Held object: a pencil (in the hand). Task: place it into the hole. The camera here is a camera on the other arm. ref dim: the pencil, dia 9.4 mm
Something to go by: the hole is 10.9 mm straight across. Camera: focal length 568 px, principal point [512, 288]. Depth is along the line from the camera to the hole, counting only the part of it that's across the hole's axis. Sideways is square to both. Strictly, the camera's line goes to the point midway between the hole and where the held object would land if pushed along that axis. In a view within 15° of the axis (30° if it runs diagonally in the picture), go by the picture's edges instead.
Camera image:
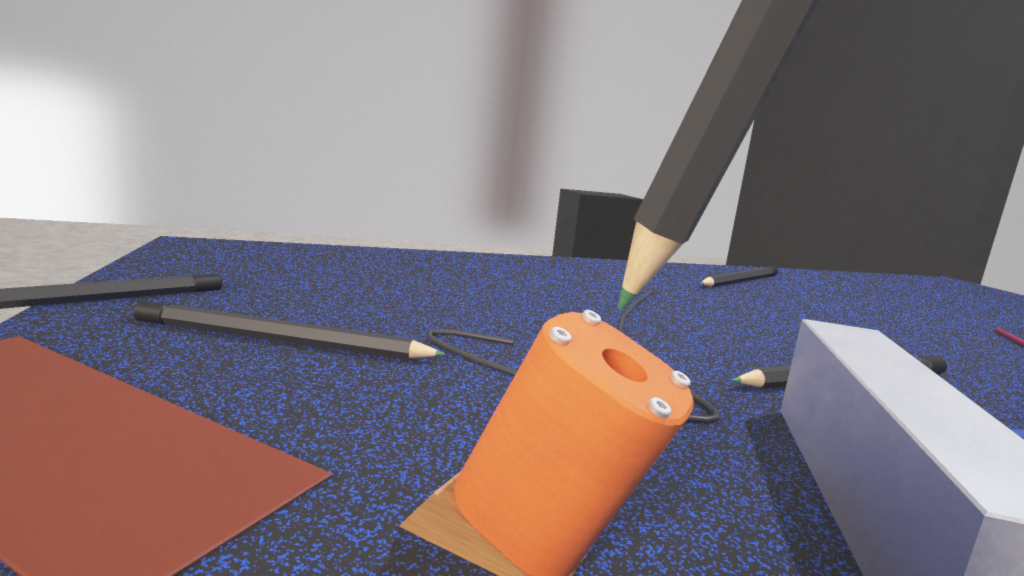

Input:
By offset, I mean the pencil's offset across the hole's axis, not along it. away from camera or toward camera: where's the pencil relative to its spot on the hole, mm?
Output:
toward camera, 24.0 mm

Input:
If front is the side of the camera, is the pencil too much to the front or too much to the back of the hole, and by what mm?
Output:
Too much to the front, 24.0 mm.

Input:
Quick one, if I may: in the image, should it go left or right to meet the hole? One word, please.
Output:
right

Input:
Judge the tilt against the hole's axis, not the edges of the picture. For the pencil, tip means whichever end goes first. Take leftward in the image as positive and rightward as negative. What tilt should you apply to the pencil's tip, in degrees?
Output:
4°
